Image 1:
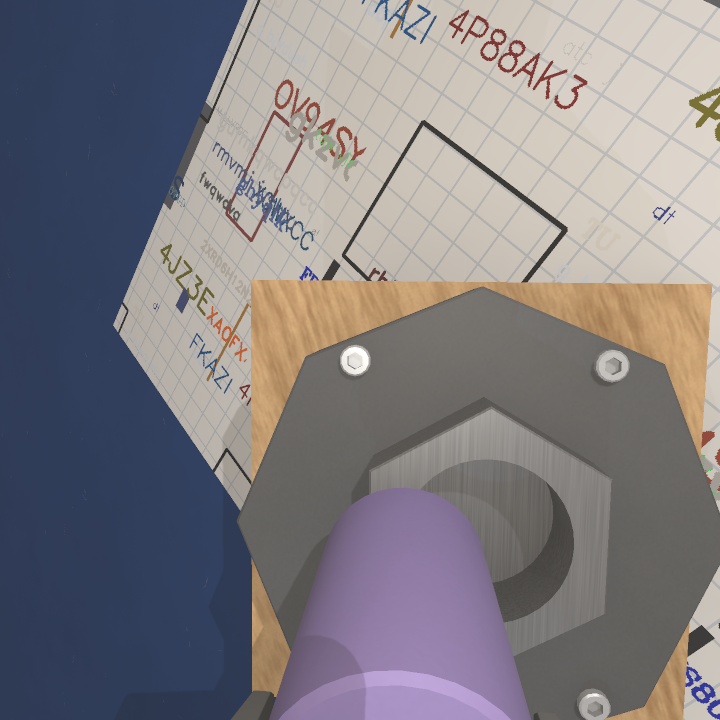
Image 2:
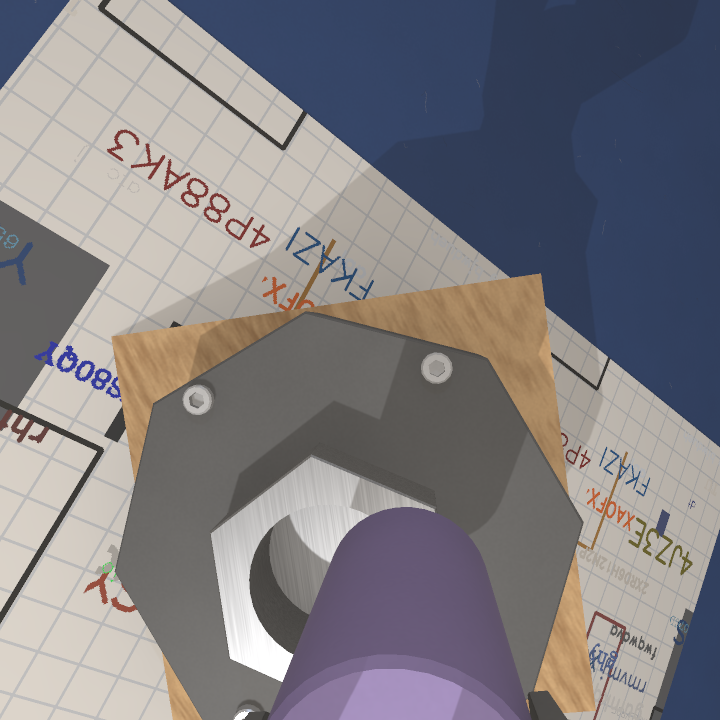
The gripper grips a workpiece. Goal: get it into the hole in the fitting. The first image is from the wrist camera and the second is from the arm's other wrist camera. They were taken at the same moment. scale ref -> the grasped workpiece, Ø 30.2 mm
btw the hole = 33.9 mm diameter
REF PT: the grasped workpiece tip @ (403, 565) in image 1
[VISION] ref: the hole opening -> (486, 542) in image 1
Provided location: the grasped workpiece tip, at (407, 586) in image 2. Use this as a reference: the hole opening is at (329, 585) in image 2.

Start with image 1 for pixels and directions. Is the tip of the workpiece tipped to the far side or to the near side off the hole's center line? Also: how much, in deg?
near side, 1.9°
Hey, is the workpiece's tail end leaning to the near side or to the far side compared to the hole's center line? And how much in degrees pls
far side, 1.9°
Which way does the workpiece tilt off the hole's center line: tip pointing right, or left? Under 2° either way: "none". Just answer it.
none
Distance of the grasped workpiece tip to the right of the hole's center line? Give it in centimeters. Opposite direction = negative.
-1.65
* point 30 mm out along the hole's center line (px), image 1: (512, 623)
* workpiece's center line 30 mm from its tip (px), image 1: (401, 667)
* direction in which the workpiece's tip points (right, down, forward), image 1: [0.08, -0.12, 0.99]
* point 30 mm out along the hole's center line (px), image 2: (302, 672)
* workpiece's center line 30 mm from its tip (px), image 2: (403, 676)
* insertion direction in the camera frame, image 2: [0.09, -0.06, 0.99]
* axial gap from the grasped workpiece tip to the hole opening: 0.80 cm
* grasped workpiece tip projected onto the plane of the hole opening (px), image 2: (407, 568)
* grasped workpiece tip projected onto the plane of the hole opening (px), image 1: (404, 547)
